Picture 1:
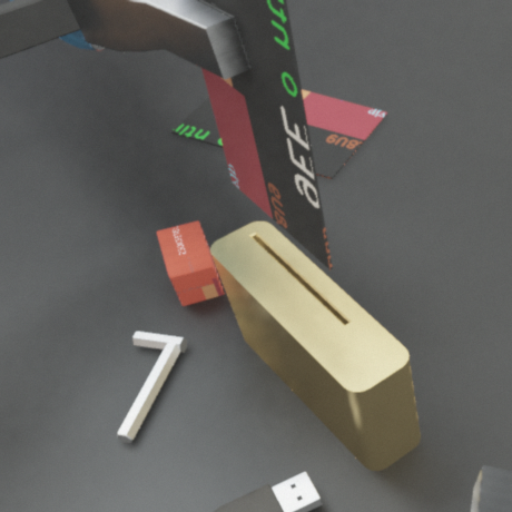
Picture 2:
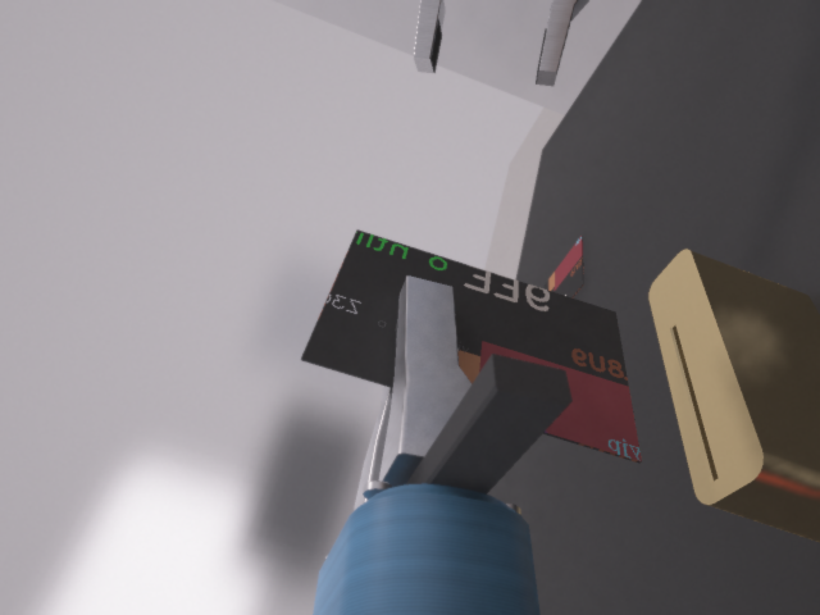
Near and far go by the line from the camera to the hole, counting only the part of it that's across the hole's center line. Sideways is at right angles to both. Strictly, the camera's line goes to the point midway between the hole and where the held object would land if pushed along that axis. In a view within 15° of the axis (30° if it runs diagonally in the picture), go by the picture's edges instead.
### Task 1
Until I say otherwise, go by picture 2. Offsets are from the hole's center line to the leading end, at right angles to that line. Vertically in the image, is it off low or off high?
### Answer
Low
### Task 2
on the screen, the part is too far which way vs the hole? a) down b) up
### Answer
a
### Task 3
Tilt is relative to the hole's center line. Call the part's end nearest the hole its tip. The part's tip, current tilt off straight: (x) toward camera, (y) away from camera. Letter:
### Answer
x
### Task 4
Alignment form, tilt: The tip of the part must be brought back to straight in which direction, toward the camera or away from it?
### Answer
The tip must be brought back 2° away from the camera.
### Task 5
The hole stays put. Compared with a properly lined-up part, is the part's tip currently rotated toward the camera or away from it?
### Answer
The tip is rotated 2° toward the camera.
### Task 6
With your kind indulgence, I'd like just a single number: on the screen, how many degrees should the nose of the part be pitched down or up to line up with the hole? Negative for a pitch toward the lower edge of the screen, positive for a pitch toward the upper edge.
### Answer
-2°
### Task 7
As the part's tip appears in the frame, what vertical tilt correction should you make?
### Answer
Tip tilted down
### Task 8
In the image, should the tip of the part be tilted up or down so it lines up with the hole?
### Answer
down
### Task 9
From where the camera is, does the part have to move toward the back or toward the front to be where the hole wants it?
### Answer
back
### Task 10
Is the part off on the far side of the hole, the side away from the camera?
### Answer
No
